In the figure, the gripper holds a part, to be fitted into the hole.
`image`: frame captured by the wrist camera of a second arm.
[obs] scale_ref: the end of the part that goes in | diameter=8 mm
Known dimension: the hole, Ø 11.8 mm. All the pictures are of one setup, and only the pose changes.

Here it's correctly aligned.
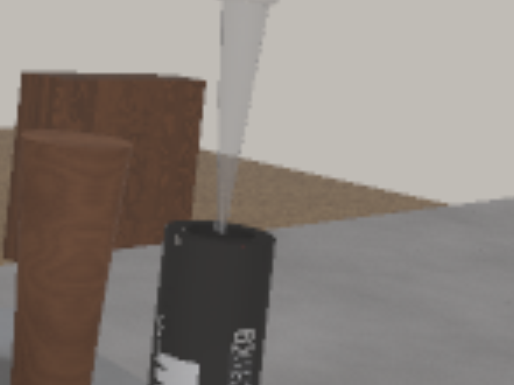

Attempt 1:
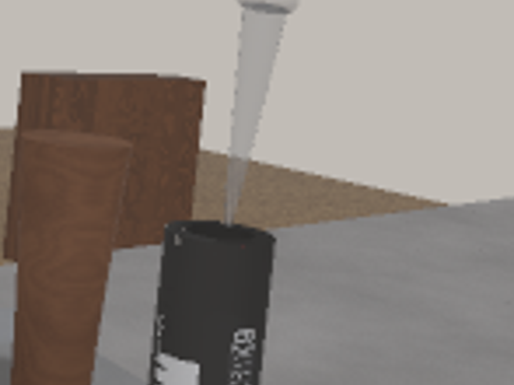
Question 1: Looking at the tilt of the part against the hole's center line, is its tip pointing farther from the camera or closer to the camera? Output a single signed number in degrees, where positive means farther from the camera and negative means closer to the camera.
-12
